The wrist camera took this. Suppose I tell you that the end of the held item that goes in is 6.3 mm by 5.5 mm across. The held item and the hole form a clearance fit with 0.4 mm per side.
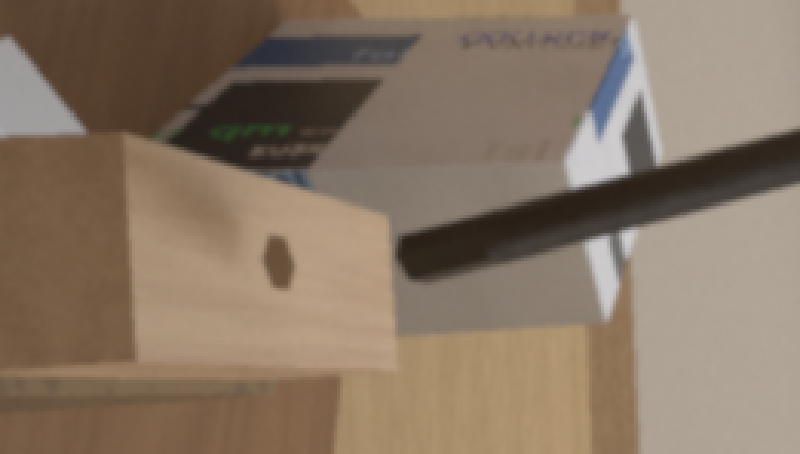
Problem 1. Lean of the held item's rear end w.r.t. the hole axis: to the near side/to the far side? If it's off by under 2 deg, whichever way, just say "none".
Near side
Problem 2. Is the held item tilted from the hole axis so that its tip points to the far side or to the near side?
Far side
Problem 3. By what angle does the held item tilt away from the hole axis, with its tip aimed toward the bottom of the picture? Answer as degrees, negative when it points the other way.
12
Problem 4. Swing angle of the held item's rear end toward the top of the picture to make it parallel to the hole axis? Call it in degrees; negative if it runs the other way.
-12
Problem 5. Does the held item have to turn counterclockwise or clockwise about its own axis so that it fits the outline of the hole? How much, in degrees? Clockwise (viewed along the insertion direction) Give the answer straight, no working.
4 deg counterclockwise
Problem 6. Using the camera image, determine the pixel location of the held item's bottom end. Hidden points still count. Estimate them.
(410, 260)
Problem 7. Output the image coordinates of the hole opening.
(279, 262)
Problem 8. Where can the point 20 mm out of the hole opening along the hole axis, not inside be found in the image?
(473, 252)
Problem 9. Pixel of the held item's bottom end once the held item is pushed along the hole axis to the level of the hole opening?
(279, 267)
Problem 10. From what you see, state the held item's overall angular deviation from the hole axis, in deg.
15
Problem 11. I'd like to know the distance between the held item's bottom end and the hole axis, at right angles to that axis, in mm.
0.6
